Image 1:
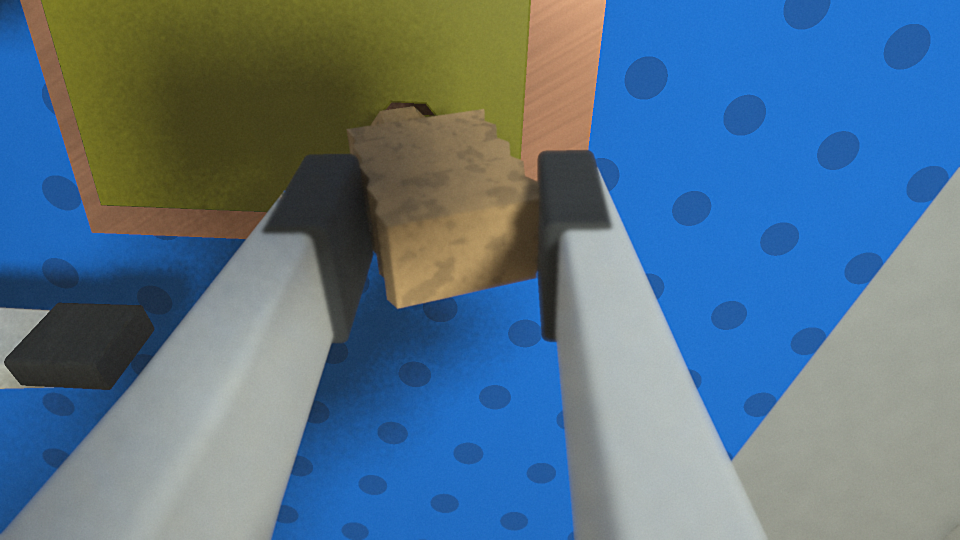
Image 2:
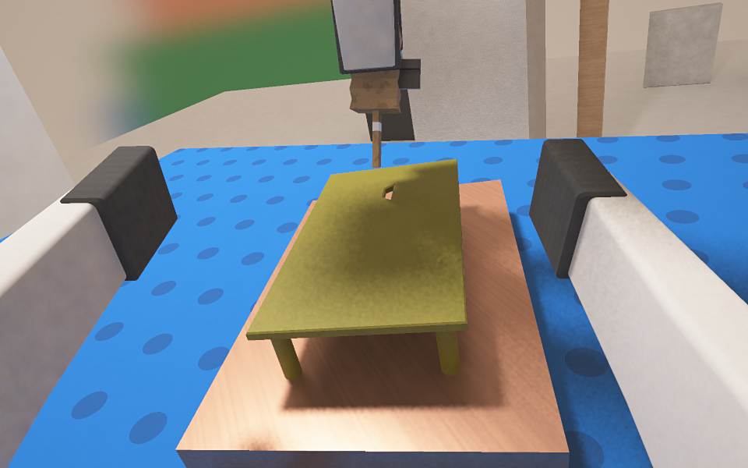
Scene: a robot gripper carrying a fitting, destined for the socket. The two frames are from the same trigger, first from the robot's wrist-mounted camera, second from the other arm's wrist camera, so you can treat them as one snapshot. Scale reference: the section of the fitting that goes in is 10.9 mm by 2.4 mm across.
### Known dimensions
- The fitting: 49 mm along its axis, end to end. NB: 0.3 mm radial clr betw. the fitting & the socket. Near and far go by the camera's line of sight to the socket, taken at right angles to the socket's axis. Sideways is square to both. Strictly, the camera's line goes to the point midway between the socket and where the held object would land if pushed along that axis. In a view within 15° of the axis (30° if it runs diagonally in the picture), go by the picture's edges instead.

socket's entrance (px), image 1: (408, 110)
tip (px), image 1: (397, 113)
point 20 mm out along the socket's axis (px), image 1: (395, 141)
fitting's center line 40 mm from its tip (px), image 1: (451, 222)
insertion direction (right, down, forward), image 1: [0.02, -0.50, 0.86]
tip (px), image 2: (376, 167)
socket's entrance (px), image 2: (388, 191)
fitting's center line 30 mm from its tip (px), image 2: (377, 80)
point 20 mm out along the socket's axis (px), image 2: (378, 140)
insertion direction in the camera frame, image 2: [0.18, 0.86, 0.47]
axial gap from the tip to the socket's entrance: 10.5 mm
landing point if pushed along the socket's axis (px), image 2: (381, 193)
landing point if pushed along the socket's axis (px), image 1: (404, 99)

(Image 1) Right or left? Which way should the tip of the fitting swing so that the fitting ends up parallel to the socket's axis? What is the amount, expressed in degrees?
right, 21 degrees

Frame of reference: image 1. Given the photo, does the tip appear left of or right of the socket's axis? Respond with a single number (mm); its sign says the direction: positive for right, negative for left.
-1.8

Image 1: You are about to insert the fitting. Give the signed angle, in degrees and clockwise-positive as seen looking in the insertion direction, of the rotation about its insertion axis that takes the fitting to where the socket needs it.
+4°

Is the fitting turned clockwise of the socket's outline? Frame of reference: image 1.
No.

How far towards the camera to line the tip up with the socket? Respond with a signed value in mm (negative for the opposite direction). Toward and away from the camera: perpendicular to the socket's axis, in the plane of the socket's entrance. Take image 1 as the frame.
-1.8

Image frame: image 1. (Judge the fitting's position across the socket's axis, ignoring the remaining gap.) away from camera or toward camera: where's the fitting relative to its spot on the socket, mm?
toward camera, 1.8 mm

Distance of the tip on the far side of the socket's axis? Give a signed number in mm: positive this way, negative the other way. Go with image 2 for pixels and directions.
-0.4

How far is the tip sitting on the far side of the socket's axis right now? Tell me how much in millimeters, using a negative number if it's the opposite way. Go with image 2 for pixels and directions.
-0.4

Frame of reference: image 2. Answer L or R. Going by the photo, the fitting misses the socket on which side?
L

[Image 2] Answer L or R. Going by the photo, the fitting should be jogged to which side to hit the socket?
R
